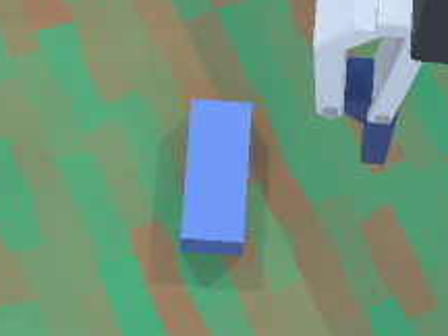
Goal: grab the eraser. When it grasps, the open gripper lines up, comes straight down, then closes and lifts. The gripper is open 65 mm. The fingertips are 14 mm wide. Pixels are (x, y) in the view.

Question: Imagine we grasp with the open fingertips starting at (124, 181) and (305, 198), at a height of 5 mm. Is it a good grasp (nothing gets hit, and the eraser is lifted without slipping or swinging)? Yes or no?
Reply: Yes
